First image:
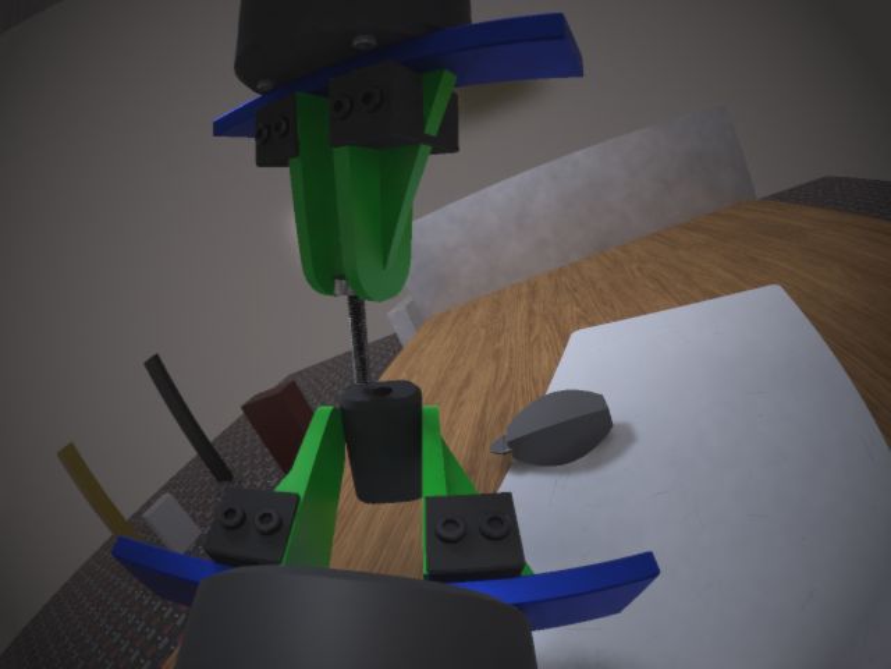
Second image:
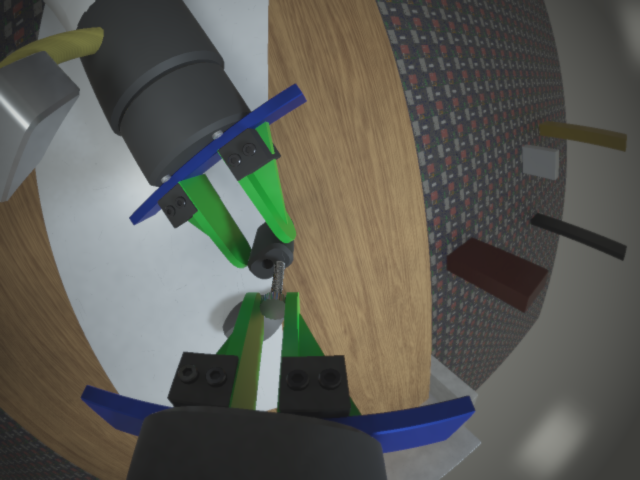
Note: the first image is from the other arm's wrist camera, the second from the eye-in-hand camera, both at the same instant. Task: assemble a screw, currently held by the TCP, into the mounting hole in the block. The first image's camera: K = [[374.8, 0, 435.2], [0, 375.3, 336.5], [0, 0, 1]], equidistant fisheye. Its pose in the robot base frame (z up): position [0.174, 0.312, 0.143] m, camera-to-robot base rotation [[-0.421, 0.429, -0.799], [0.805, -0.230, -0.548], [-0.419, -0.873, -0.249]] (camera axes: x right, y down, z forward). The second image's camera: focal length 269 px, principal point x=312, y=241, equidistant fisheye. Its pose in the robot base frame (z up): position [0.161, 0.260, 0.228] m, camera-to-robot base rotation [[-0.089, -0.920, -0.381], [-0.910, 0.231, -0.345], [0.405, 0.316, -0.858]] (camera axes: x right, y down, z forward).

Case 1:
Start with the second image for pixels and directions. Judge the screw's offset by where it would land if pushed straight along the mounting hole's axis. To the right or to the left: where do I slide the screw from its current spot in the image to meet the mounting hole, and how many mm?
To the left, 6.1 mm
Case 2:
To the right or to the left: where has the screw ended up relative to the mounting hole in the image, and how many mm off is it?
To the right, 6.1 mm
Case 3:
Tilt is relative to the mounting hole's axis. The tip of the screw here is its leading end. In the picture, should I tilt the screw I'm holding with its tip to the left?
Yes
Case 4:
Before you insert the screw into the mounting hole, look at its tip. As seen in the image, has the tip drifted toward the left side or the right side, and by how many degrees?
The right side, 2 degrees
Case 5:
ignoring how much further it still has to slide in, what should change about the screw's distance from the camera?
make it farther
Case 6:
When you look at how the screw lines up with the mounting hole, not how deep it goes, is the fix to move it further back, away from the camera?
Yes
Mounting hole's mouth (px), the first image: x=382, y=391
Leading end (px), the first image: x=363, y=381
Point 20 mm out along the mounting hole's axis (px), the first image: x=376, y=324
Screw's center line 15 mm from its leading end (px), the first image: x=358, y=333
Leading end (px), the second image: x=279, y=264
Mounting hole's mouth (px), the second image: x=267, y=264
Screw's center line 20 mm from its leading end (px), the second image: x=276, y=291
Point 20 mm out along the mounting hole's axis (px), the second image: x=263, y=290
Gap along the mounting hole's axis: 1.9 mm
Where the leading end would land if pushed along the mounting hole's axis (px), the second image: x=280, y=262
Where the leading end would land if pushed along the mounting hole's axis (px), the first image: x=364, y=387
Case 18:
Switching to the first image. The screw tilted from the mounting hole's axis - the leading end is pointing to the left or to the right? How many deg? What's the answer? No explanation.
1 deg left
